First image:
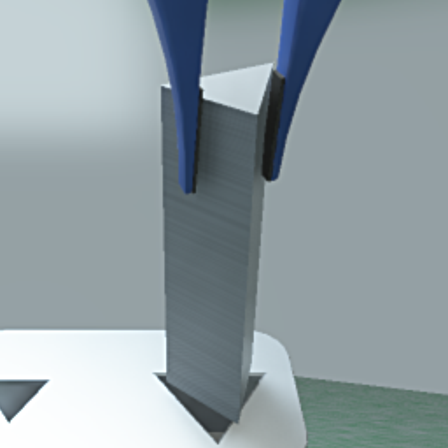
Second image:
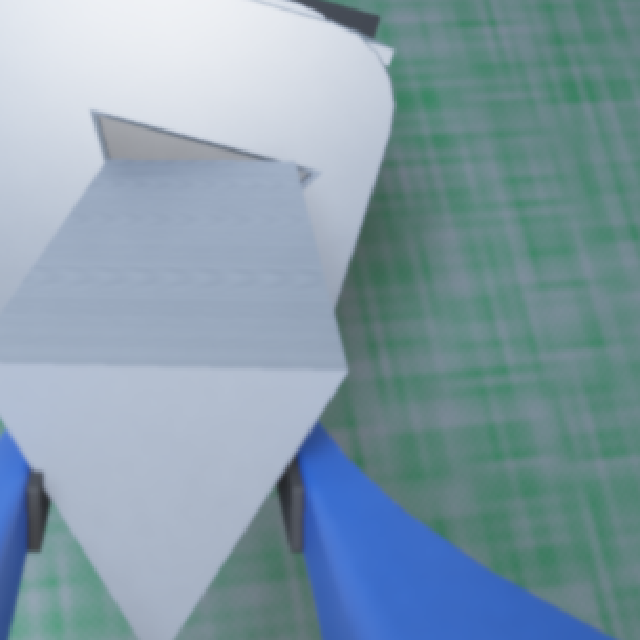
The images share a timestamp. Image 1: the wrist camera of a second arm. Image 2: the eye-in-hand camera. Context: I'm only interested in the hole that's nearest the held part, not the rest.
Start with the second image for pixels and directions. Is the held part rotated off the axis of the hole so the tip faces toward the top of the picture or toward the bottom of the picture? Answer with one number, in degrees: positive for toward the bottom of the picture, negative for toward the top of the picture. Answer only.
+0.9
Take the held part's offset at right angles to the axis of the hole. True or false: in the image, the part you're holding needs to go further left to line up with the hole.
True
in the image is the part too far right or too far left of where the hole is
too far right
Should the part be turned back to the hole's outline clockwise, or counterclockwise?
clockwise
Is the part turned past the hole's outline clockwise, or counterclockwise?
counterclockwise
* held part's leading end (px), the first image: (218,388)
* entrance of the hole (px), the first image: (211,395)
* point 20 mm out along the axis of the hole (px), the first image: (216,355)
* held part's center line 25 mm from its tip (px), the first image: (220,337)
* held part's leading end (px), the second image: (200,213)
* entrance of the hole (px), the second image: (188,206)
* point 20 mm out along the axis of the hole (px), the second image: (189,231)
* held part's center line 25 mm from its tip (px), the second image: (194,244)
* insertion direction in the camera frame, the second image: [0.01, -0.24, 0.97]
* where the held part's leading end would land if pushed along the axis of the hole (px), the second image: (199,209)
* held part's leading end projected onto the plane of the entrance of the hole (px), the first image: (217,395)
